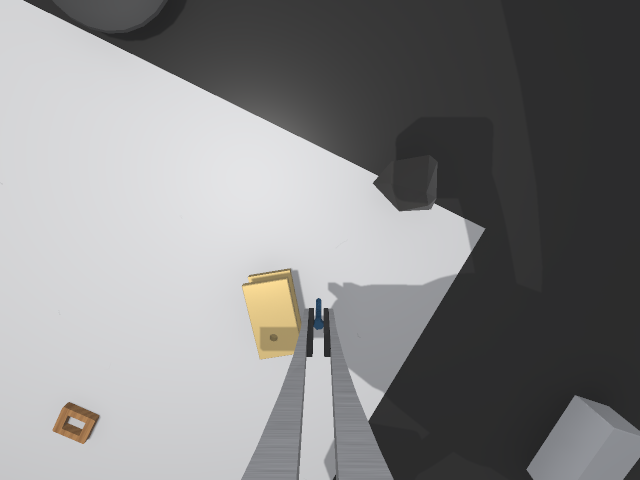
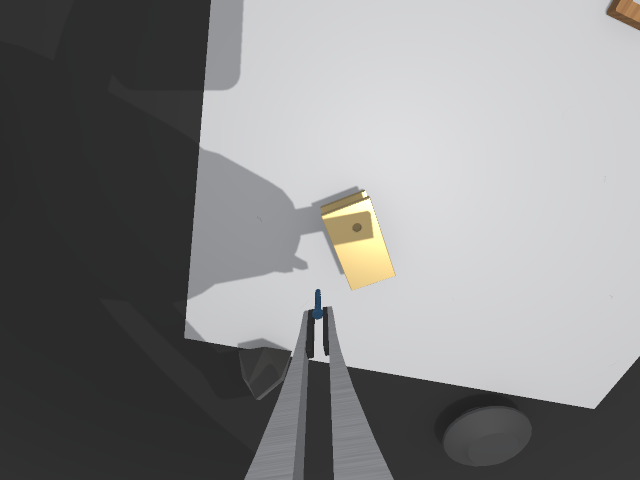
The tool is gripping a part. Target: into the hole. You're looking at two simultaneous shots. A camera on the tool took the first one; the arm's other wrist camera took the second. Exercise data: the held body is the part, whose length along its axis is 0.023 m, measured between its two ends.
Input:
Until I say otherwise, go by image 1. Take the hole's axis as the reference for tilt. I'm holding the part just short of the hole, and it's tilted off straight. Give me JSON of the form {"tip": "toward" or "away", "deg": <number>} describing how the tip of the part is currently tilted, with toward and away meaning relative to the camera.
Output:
{"tip": "toward", "deg": 5}
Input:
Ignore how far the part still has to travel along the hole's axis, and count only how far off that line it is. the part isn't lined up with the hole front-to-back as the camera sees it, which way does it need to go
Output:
back, away from the camera
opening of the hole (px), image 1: (273, 338)
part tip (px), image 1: (318, 300)
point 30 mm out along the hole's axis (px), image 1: (263, 372)
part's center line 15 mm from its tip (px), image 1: (318, 315)
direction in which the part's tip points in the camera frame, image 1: [0.00, -0.30, 0.95]
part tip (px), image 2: (318, 291)
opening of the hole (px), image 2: (357, 228)
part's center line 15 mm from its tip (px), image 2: (317, 305)
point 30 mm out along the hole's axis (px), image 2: (366, 252)
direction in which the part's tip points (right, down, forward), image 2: [0.00, -0.30, 0.95]
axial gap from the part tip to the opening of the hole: 8.4 mm
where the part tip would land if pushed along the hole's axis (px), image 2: (317, 283)
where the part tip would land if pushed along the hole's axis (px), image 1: (318, 294)
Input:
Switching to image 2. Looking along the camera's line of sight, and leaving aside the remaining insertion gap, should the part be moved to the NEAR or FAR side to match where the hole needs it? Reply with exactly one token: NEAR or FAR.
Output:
NEAR
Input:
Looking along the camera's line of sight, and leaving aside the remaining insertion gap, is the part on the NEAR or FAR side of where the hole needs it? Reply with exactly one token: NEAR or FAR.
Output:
FAR
